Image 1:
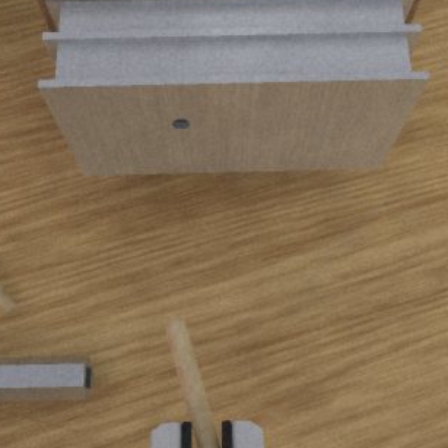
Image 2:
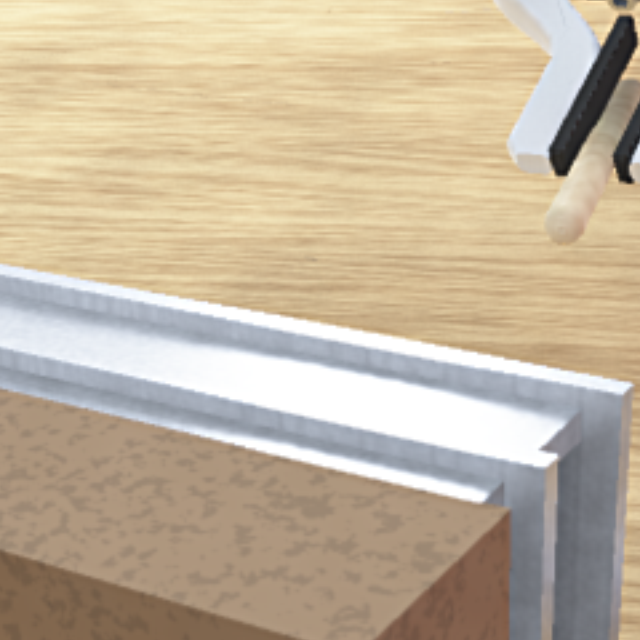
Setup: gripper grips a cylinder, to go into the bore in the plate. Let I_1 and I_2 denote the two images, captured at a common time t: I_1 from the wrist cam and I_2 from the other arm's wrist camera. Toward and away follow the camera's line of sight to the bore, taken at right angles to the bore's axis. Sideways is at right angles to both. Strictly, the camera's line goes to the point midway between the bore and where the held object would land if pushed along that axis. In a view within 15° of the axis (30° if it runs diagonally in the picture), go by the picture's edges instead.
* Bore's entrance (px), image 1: (181, 124)
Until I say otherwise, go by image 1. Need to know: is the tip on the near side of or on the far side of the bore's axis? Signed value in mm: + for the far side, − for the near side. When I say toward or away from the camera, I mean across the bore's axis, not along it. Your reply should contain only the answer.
-7.4
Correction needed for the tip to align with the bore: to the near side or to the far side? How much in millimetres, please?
Far side, 7.4 mm
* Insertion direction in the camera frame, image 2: [-0.56, 0.49, -0.67]
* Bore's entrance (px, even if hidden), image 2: (294, 492)
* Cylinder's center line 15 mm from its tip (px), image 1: (190, 379)
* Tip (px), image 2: (561, 230)
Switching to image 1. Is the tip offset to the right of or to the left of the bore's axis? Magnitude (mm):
Left, 2.0 mm
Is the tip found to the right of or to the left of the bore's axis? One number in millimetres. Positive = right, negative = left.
-2.0
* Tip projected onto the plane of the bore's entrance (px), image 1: (173, 109)
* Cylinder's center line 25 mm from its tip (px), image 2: (594, 165)
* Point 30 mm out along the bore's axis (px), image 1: (181, 222)
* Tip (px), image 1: (173, 318)
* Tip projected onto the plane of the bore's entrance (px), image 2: (302, 425)
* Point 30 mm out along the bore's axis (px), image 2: (439, 376)
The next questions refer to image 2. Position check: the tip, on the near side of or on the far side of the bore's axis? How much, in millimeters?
Near side, 6.1 mm
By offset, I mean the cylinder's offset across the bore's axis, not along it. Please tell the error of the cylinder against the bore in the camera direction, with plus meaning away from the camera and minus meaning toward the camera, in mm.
-6.1 mm
